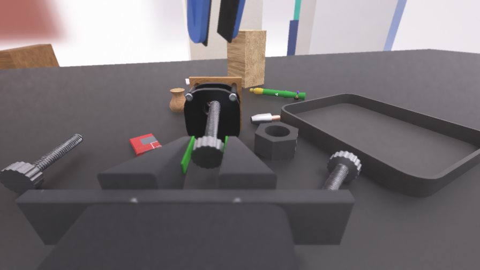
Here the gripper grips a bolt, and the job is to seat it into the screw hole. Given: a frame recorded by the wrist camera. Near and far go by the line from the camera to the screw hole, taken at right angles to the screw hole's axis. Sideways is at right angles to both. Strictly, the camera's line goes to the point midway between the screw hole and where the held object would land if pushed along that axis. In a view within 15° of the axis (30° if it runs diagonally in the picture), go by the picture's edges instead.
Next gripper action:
Tilt the bolt's back end 5 deg to the left and 11 deg toward the viewer, pivoting on its tip. Shift the bolt 2.9 mm to the left and 4.2 mm away from the viewer. Then guide it straight in.

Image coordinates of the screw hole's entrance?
x=210, y=108

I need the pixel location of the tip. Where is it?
x=215, y=105

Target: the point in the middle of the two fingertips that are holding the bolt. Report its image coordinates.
x=210, y=140

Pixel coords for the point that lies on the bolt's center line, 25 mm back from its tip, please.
x=212, y=125

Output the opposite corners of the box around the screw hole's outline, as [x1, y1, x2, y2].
[203, 102, 216, 114]

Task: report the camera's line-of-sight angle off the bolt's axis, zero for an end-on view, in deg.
33 deg

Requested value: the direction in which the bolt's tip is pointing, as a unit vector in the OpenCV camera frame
[-0.02, -0.65, 0.76]

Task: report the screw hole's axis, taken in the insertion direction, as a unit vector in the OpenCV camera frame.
[0.00, -0.47, 0.88]

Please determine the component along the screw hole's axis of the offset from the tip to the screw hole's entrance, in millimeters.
0.9 mm

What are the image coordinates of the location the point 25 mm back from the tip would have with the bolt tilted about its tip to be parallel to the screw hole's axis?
x=211, y=118

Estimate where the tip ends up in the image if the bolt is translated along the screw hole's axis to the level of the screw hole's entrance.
x=215, y=104

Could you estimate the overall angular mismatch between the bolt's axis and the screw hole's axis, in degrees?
12 deg
